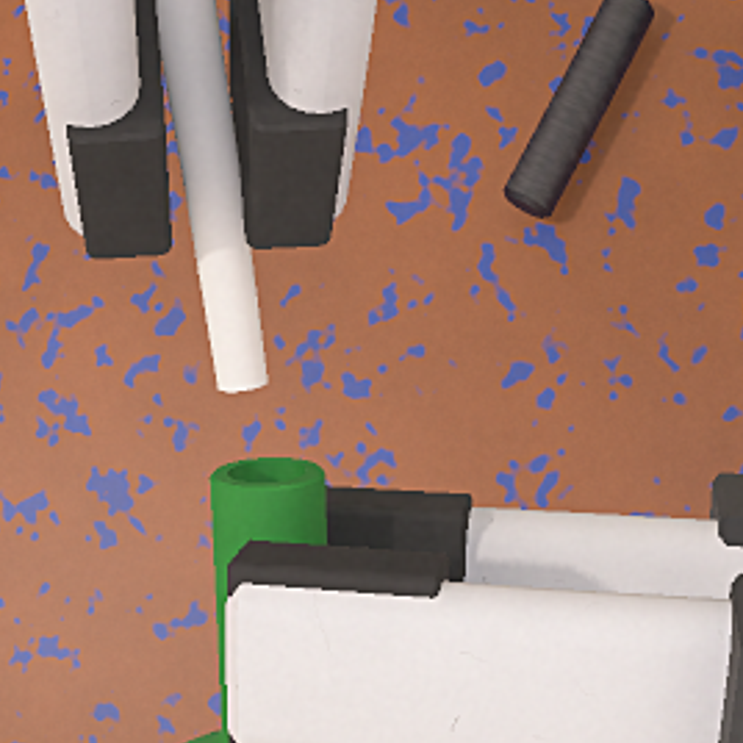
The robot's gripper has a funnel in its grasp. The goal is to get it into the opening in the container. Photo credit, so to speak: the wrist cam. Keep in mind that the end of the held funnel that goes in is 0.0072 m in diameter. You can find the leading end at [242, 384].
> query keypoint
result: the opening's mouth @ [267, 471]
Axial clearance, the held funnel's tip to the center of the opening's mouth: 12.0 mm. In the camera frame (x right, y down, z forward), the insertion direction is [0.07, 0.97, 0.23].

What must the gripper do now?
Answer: Tilt the funnel's rear end 5° right, pivoting on its leading end. Move the funnel 0.002 m right and 0.006 m to the far side. Then push it straight in.
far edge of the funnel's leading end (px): [242, 379]
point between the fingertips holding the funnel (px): [201, 157]
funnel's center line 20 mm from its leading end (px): [217, 211]
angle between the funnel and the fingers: 53°
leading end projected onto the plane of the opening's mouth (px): [247, 486]
